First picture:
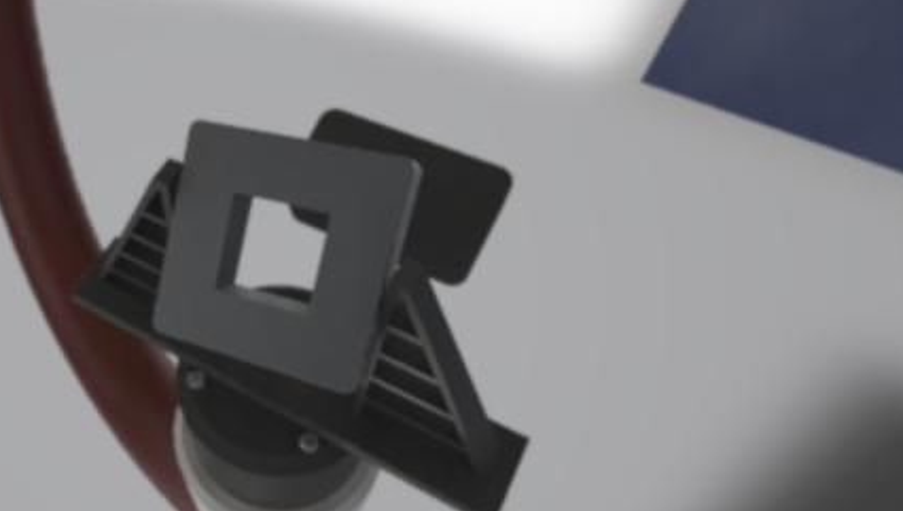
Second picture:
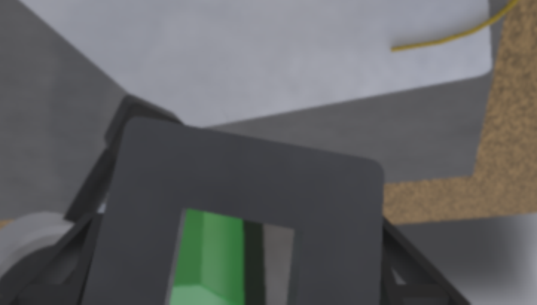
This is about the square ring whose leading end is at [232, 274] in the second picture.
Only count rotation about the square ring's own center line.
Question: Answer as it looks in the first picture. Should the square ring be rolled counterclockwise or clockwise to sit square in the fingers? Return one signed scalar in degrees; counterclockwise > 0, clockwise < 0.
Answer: -10
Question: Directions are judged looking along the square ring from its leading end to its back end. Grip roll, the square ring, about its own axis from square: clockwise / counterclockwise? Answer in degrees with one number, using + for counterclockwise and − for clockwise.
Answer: 10
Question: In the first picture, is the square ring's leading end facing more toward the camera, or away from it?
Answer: toward
